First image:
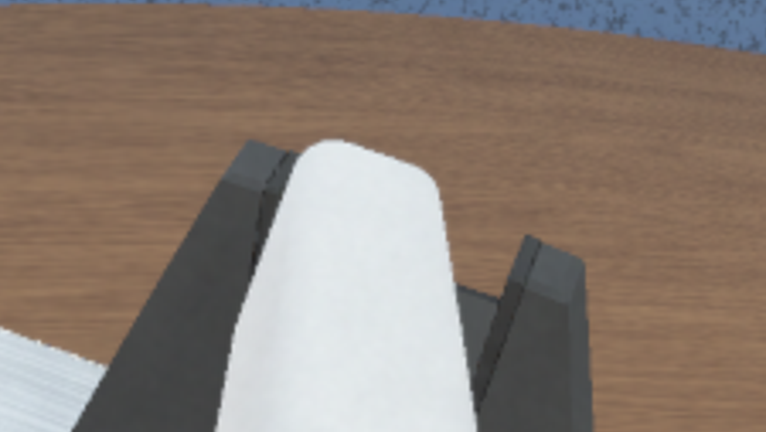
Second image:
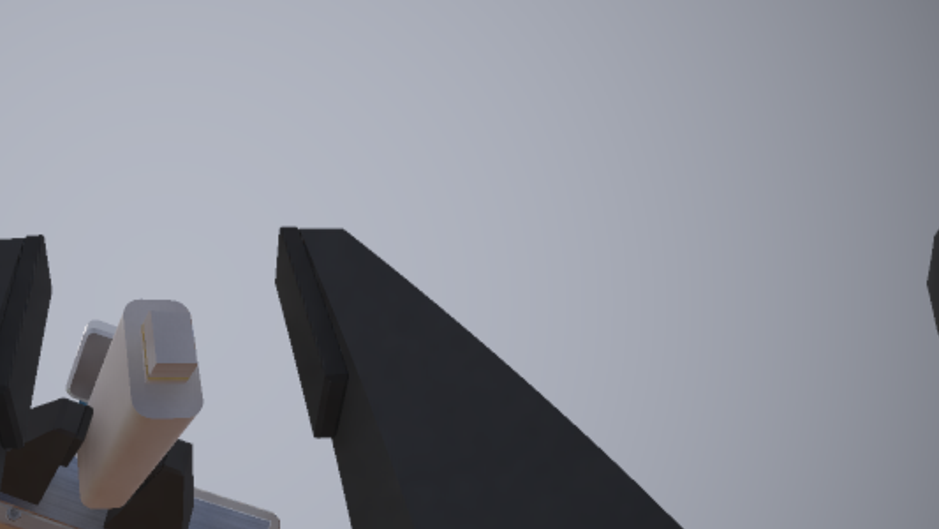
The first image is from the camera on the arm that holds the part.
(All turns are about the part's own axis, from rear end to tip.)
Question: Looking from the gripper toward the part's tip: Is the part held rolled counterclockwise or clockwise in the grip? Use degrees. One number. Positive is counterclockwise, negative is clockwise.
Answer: -21
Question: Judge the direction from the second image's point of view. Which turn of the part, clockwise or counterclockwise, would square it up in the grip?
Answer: clockwise
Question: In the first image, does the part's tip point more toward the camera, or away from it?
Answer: away
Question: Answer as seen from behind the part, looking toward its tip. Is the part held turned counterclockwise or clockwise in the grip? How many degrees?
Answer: clockwise, 21°
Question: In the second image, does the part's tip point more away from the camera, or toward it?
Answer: toward
